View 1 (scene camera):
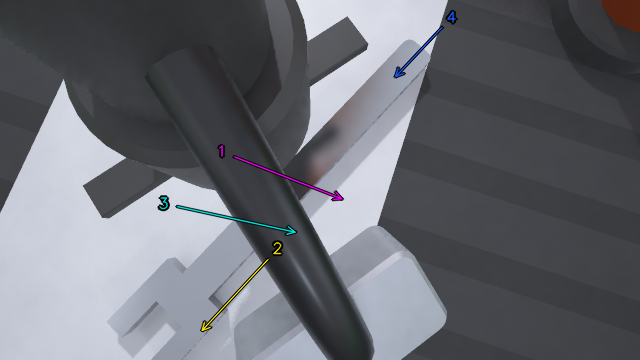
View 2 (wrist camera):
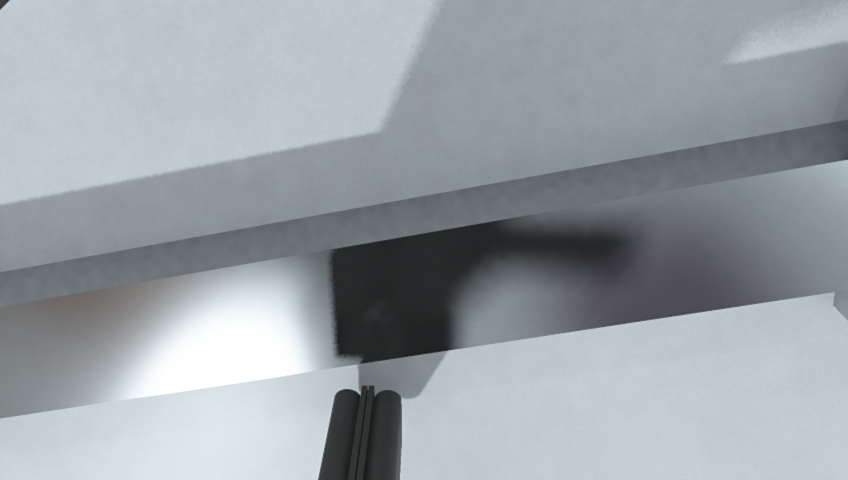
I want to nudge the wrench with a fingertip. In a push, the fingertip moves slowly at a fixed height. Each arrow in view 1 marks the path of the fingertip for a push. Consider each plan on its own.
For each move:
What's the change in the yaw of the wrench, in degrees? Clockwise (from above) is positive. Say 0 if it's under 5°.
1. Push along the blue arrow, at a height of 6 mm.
0
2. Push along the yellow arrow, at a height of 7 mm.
0
